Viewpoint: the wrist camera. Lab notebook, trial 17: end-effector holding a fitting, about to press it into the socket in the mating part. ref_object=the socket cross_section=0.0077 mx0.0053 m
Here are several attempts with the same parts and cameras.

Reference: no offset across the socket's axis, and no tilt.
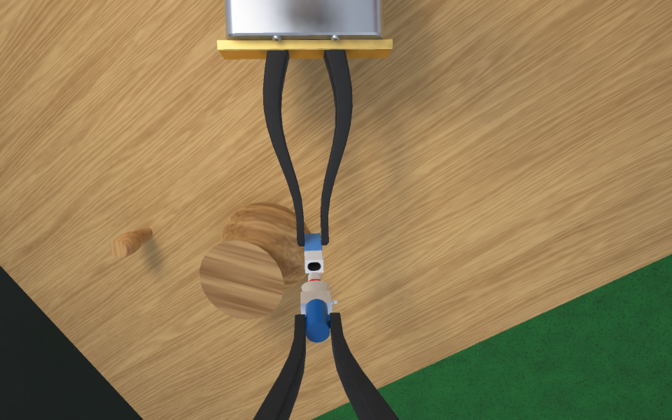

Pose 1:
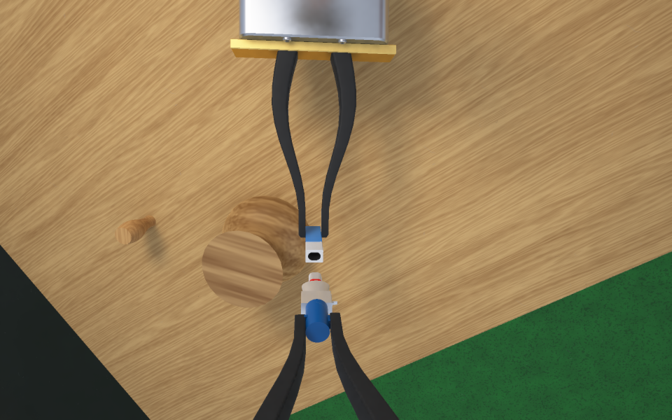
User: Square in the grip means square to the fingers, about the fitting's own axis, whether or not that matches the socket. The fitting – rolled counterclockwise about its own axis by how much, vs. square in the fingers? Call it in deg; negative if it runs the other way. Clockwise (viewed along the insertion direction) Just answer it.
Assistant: -2
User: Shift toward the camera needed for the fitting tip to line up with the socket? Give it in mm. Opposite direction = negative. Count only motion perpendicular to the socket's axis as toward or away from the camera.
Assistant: -0.1
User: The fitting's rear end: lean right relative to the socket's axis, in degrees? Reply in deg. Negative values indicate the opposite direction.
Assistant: 0
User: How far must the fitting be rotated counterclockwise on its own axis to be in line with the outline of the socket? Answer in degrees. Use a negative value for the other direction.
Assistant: 0
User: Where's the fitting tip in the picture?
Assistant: (315, 275)
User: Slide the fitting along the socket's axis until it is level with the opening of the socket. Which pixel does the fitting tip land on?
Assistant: (314, 256)
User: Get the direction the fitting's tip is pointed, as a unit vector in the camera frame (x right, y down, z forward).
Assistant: [-0.07, -0.31, 0.95]
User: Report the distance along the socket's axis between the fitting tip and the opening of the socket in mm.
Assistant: 25.5 mm

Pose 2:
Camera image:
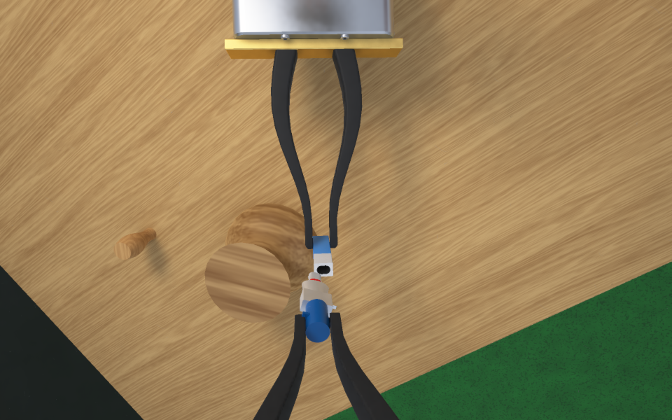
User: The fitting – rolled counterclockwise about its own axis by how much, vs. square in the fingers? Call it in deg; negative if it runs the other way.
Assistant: -17
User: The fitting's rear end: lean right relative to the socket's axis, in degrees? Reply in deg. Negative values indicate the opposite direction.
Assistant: 0
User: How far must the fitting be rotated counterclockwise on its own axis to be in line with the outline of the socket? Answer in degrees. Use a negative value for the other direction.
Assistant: +17
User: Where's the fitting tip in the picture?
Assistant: (314, 275)
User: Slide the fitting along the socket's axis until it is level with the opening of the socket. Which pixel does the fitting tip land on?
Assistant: (314, 270)
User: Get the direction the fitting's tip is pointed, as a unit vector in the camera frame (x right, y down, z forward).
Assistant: [-0.08, -0.31, 0.95]
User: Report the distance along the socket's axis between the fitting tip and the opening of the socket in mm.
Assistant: 6.7 mm

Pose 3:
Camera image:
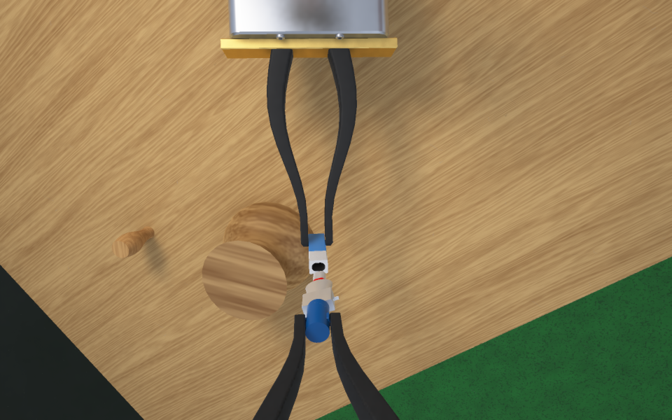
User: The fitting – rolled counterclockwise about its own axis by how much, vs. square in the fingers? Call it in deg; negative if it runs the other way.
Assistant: +15
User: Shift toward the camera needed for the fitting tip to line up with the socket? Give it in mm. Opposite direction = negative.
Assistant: 0.0
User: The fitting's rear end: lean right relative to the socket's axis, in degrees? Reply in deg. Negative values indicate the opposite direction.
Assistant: -3
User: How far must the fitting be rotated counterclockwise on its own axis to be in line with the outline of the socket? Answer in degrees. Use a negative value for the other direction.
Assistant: -15
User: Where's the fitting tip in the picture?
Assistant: (319, 274)
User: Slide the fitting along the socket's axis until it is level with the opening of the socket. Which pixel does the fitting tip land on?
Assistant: (318, 266)
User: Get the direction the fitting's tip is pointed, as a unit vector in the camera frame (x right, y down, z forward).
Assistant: [-0.02, -0.33, 0.95]
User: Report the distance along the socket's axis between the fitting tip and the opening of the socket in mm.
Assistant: 9.7 mm

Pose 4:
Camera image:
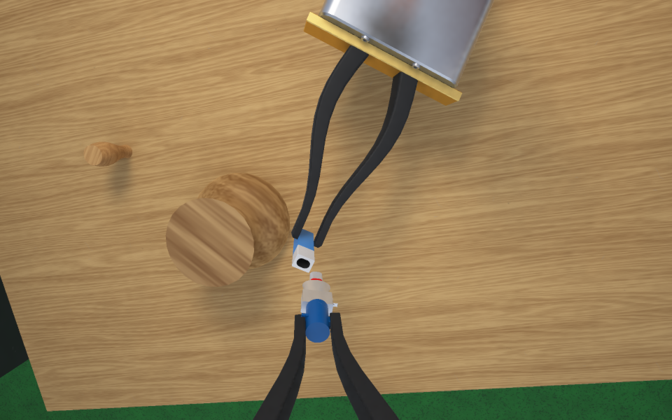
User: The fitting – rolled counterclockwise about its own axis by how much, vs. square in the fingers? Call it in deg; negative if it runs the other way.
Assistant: -10
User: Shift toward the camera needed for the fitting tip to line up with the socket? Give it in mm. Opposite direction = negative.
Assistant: +3.5
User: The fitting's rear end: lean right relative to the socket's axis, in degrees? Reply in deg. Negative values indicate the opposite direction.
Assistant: -1
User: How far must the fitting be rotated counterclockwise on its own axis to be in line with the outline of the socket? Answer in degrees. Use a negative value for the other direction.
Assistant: -17
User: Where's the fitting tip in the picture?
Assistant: (316, 275)
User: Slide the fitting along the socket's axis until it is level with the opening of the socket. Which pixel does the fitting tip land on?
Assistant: (315, 268)
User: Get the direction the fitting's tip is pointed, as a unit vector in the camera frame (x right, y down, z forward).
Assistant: [-0.06, -0.32, 0.95]
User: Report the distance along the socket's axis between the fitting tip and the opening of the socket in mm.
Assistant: 7.6 mm

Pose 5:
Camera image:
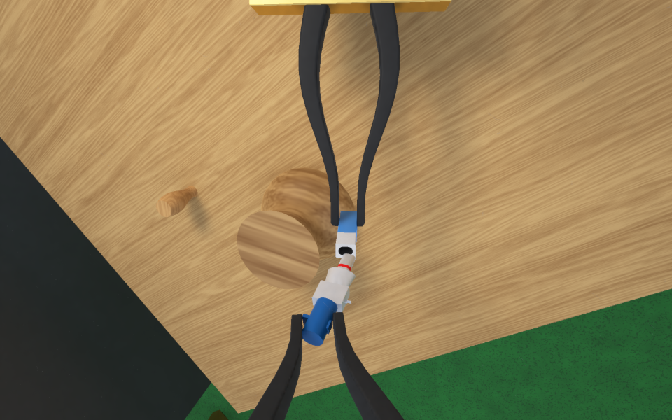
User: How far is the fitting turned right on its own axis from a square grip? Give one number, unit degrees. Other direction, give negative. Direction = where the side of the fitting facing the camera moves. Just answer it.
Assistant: -5
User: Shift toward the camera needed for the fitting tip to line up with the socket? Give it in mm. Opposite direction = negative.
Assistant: +0.8
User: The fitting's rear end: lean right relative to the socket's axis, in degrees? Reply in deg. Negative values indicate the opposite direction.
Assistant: -15
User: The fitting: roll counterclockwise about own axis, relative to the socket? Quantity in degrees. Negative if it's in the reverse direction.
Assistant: 0
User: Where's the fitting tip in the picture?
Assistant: (349, 257)
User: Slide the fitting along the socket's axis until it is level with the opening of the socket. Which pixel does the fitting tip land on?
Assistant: (349, 252)
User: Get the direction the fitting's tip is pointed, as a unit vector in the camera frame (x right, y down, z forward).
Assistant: [0.34, -0.60, 0.73]
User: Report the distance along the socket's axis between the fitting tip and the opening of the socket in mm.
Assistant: 4.1 mm

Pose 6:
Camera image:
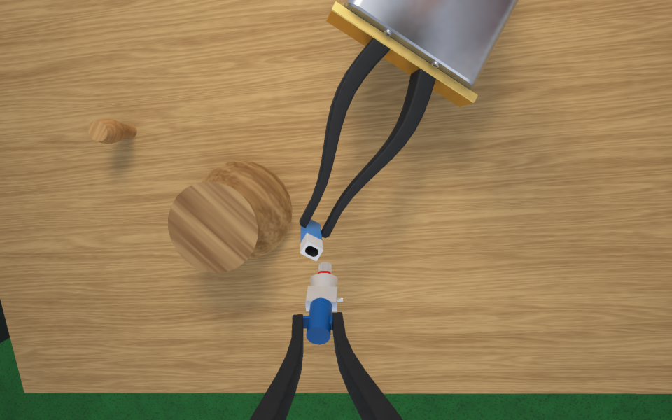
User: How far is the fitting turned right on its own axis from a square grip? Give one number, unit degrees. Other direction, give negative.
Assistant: -1
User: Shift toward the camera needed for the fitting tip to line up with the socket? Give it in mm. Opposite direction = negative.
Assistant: +5.0
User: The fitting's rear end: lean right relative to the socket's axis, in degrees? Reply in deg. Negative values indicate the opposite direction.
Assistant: -7
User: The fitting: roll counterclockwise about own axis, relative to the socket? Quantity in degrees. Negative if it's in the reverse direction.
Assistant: +31
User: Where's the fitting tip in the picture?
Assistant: (325, 265)
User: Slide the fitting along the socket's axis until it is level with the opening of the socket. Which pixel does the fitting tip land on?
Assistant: (324, 258)
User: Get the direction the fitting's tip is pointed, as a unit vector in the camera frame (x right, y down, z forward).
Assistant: [0.03, -0.46, 0.89]
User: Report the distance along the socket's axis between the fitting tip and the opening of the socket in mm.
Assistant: 8.9 mm

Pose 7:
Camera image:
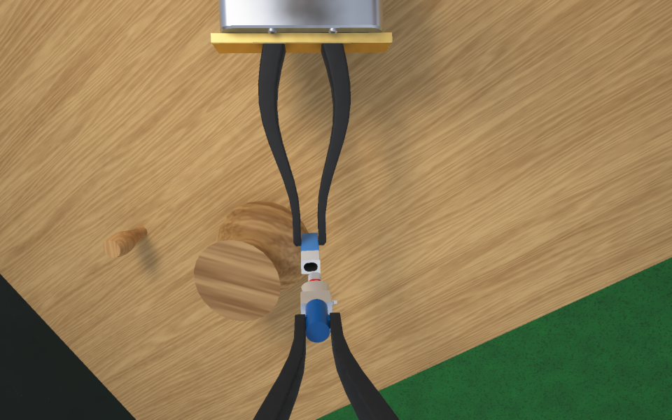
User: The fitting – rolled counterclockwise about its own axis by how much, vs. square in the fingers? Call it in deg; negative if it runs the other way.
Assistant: 0
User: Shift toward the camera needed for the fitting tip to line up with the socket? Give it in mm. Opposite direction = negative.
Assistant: +3.1
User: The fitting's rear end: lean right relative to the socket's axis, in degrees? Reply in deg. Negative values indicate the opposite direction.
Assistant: 0
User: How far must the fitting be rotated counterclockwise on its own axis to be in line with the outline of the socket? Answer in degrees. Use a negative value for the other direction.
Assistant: 0
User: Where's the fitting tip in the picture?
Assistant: (314, 275)
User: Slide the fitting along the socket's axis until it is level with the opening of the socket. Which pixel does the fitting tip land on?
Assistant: (314, 271)
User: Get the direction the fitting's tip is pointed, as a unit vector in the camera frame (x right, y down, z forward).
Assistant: [-0.08, -0.31, 0.95]
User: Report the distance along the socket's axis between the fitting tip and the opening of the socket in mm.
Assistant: 4.7 mm
